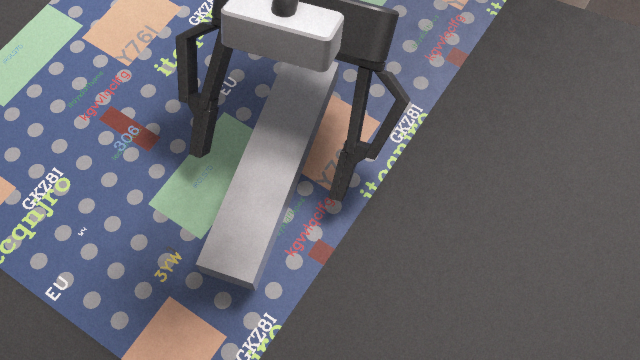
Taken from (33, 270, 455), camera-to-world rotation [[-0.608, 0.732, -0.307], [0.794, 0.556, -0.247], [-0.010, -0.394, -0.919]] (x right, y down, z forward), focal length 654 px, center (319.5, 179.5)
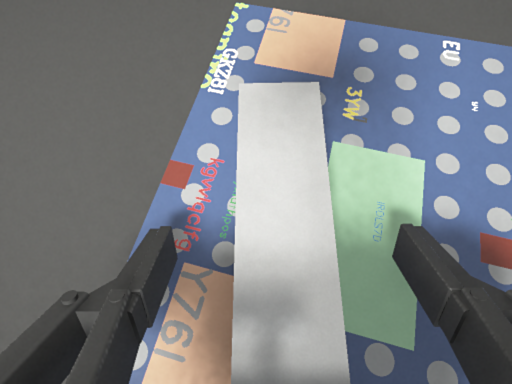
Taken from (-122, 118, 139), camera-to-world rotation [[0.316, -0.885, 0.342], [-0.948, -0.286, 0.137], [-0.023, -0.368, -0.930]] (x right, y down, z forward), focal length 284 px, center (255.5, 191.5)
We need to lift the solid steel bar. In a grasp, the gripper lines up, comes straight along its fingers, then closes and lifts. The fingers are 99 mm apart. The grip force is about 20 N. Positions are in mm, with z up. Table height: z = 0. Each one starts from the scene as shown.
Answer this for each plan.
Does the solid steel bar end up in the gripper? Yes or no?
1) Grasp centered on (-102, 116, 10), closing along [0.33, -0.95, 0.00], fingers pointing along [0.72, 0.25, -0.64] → Yes
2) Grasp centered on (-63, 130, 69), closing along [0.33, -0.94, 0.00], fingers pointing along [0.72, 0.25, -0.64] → No
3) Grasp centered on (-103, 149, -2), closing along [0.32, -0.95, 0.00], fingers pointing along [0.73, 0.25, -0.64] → No
